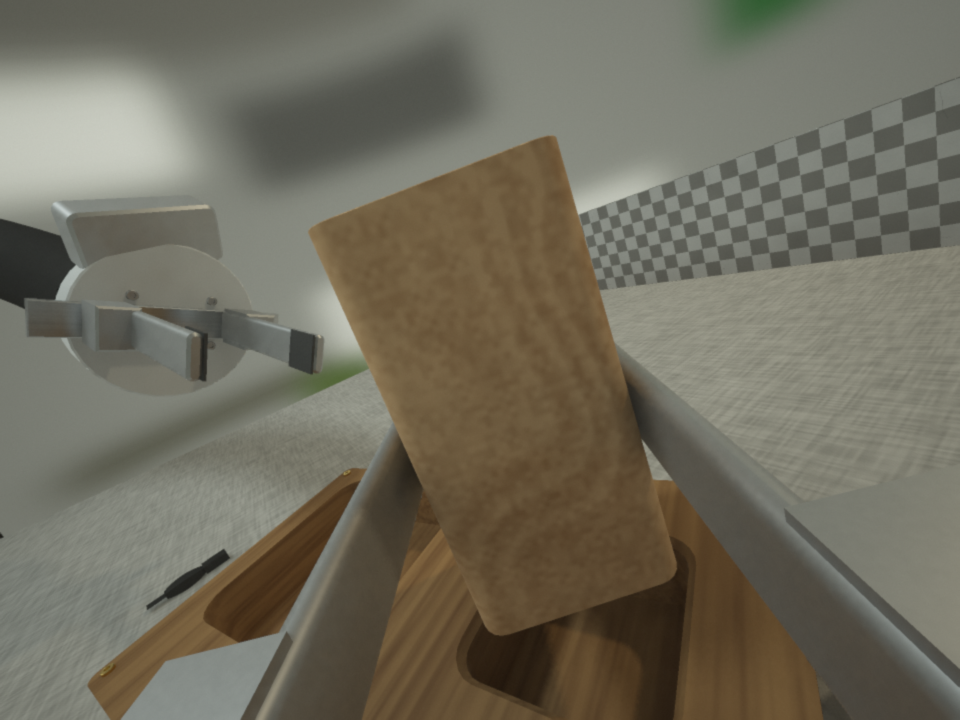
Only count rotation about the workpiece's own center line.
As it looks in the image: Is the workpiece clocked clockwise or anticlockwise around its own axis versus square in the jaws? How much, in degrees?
5° anticlockwise
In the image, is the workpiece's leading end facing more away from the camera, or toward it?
away
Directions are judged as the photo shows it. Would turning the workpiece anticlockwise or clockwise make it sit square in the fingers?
clockwise
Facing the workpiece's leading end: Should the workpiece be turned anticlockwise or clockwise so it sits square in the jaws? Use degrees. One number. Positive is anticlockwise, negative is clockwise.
5
